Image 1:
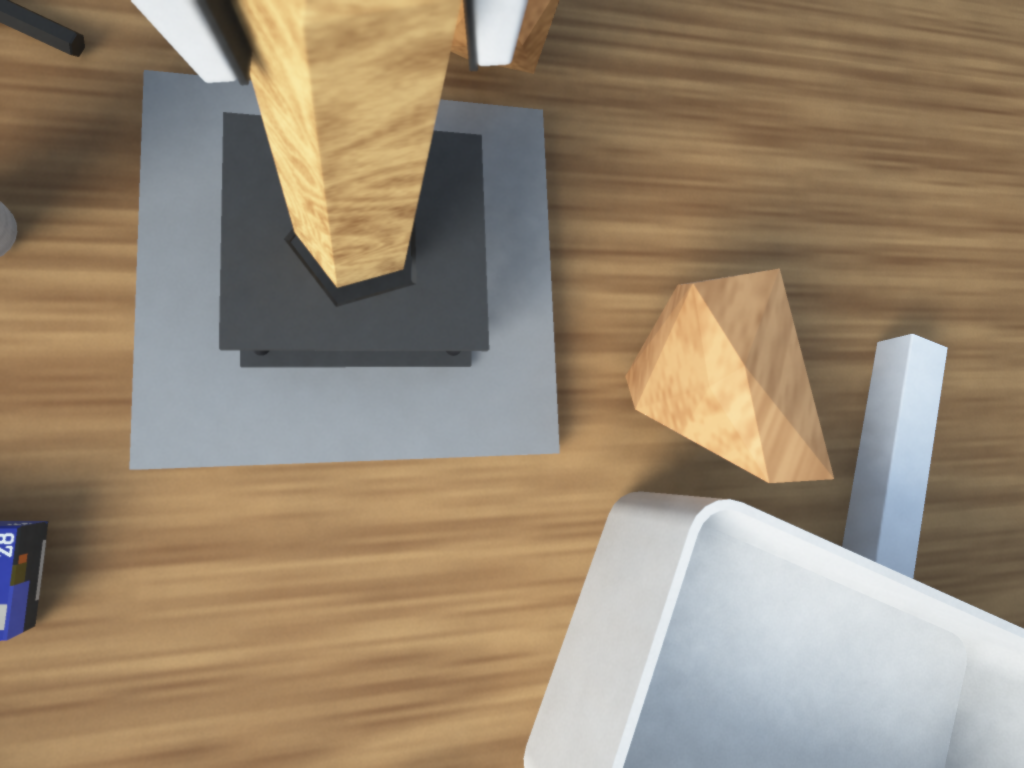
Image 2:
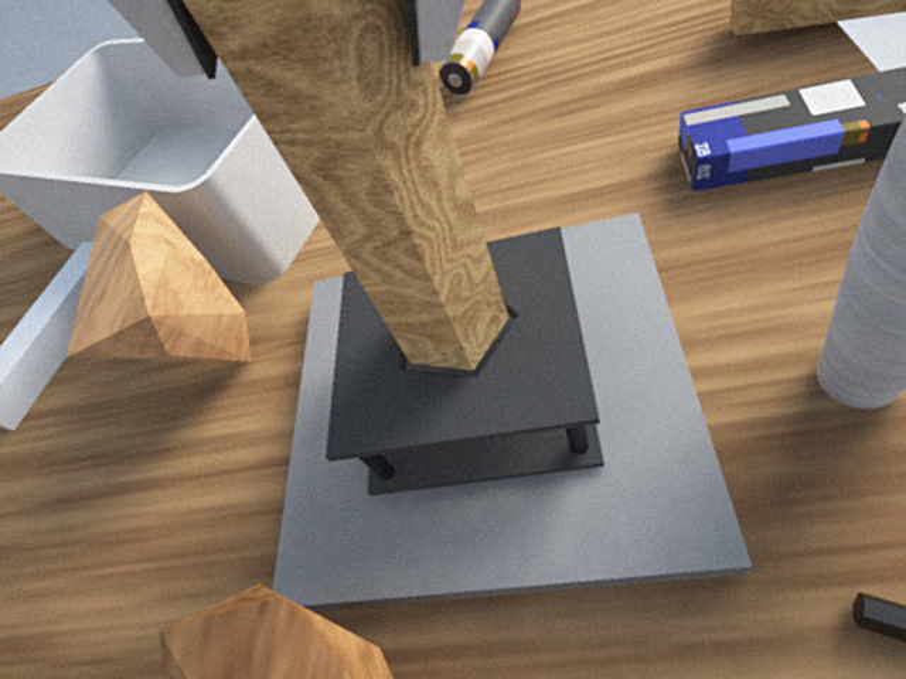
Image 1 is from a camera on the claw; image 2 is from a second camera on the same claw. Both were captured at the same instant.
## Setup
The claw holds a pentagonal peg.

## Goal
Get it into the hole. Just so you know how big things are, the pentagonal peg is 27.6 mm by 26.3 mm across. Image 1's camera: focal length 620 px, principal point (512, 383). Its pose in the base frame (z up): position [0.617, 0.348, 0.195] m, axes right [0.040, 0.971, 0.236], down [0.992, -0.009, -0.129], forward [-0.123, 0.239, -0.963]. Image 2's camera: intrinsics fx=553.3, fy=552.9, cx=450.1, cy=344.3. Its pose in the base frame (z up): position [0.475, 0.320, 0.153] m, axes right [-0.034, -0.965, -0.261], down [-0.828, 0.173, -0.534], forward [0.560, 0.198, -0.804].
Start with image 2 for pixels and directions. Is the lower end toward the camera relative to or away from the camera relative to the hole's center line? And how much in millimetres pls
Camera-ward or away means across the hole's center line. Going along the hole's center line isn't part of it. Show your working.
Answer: Image 2: lower end at (454, 330), hole at (452, 326)
Image 1: lower end at (355, 236), hole at (358, 242)
Let g be the gap along the axis, d the offset away from image 2's camera, and s the offset to the right in image 2
s ≈ 0.2 mm
In image 2 it looks -1.1 mm out along the axis: 0.62 g + 0.79 d = -1.1
In image 1 it looks 1.4 mm out along the axis: 0.34 g - 0.9 d - 0.29 s = 1.4
Solving: g = 0.2 mm, d = -1.5 mm
Answer: toward, 1.5 mm
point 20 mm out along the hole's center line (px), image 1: (358, 211)
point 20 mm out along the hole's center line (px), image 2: (430, 278)
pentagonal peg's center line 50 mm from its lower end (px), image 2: (387, 183)
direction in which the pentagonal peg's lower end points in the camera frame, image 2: [0.26, 0.53, 0.80]
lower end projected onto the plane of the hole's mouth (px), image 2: (455, 330)
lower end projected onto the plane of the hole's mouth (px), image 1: (355, 236)
